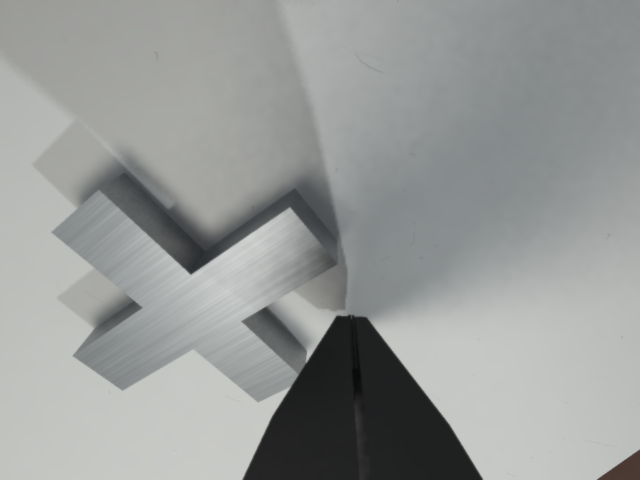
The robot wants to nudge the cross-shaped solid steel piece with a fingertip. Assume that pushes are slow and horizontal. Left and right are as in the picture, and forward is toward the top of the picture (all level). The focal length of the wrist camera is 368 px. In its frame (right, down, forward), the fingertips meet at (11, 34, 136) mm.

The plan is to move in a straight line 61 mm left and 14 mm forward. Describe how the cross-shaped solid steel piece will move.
It slides along with almost no turn.
